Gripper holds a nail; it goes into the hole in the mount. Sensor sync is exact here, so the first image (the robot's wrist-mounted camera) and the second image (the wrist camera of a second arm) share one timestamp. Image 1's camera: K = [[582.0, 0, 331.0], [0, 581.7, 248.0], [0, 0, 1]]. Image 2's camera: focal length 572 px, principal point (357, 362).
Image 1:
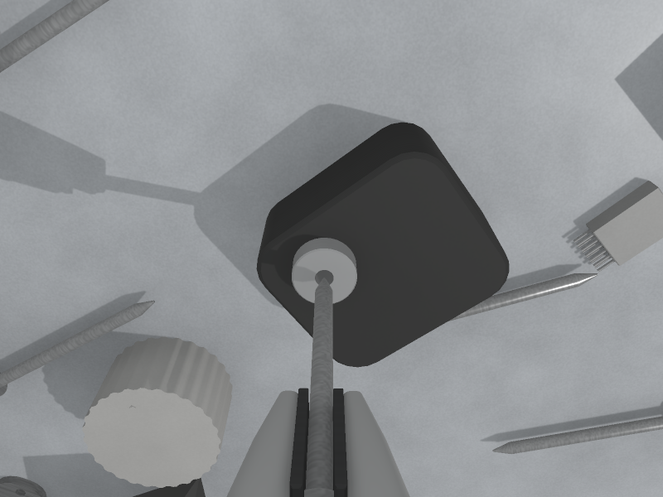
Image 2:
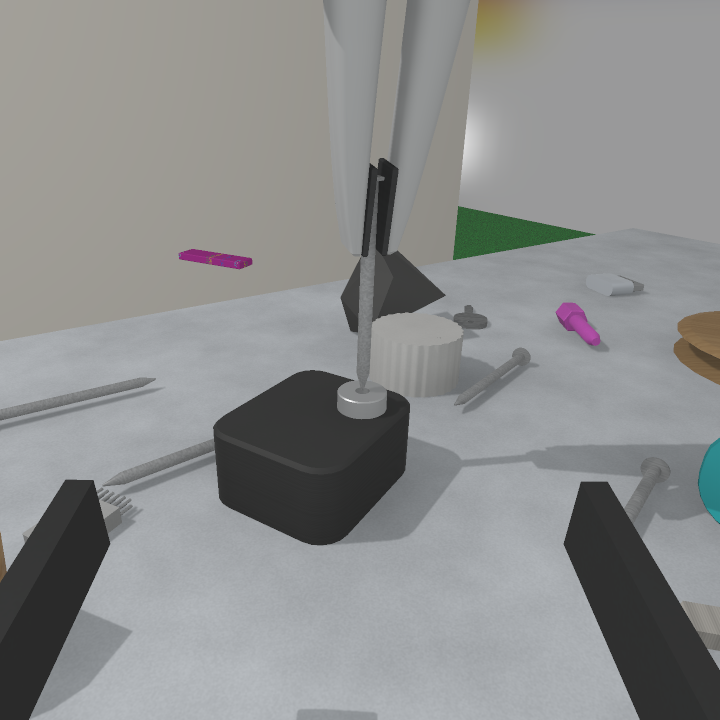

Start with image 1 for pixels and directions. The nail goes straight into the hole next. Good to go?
Yes. It's lined up and straight, so guide it straight in.
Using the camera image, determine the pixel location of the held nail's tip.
(324, 278)
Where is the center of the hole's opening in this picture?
(324, 278)
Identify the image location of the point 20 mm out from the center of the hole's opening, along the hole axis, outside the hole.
(323, 321)
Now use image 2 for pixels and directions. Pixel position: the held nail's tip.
(362, 390)
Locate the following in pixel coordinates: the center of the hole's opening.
(362, 390)
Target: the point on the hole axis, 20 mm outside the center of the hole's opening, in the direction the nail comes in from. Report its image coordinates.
(364, 337)
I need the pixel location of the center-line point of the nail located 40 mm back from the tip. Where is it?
(367, 279)
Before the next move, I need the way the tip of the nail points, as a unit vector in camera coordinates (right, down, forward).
[-0.03, 0.91, 0.42]
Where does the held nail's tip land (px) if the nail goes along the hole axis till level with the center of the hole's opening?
(362, 390)
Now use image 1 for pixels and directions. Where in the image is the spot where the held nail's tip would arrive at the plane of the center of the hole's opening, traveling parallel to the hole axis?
(324, 278)
